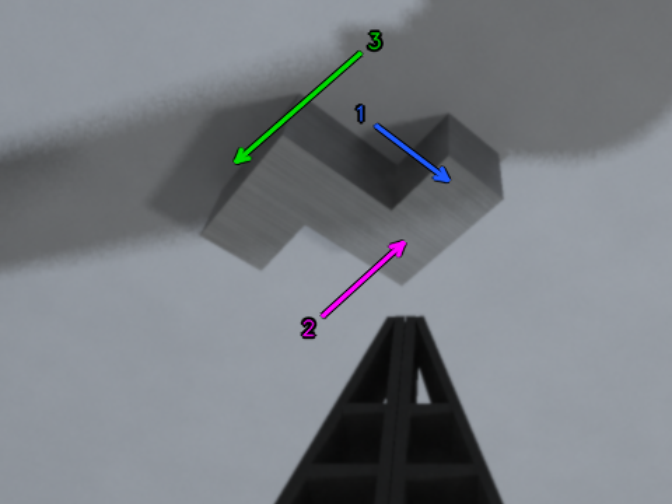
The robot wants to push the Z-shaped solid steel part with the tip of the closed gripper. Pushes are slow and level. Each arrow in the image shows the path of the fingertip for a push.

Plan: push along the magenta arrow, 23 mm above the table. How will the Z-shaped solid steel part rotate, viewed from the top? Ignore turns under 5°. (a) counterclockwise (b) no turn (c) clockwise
a
